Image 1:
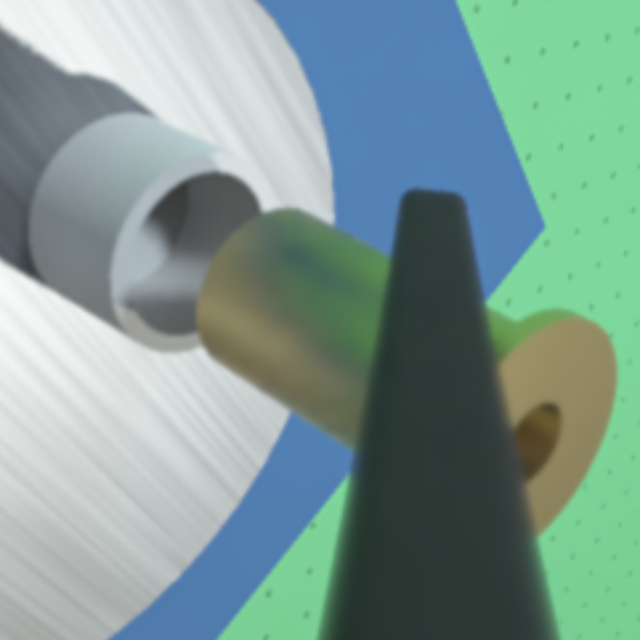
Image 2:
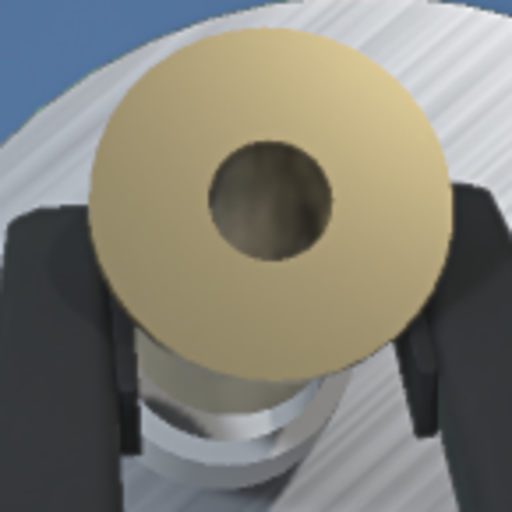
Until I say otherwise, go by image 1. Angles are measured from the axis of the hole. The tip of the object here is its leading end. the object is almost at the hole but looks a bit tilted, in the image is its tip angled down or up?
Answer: its tip is angled up.

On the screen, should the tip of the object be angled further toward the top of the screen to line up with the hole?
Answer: No
